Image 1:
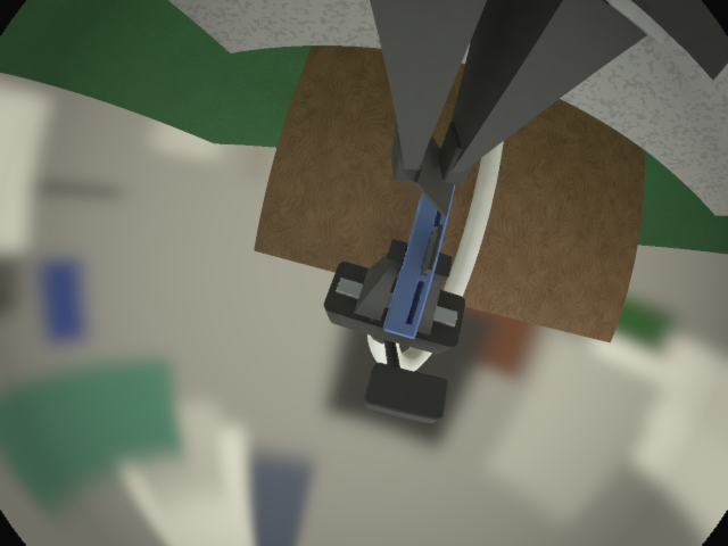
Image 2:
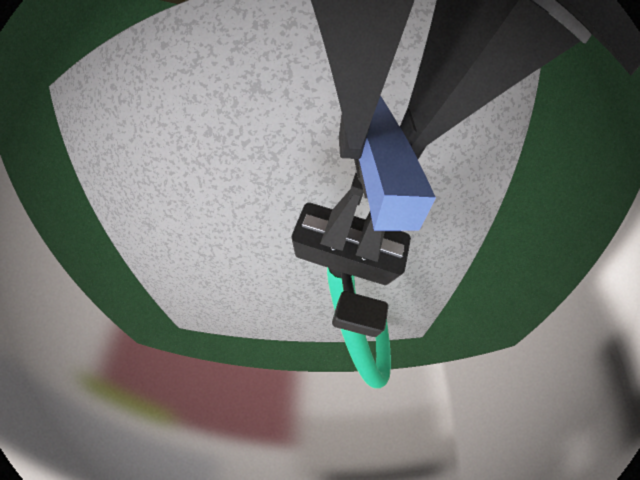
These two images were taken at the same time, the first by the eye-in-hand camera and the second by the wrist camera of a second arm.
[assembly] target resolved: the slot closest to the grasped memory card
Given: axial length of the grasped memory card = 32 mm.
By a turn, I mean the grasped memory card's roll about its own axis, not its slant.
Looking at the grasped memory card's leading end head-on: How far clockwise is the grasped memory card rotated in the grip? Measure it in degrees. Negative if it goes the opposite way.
-23.8
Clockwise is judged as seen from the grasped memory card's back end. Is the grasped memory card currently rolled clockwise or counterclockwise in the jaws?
clockwise
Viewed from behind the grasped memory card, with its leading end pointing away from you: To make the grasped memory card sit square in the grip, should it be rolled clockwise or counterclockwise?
counterclockwise
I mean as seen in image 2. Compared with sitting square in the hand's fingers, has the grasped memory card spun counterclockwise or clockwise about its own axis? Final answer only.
counterclockwise
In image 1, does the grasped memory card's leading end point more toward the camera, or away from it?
away
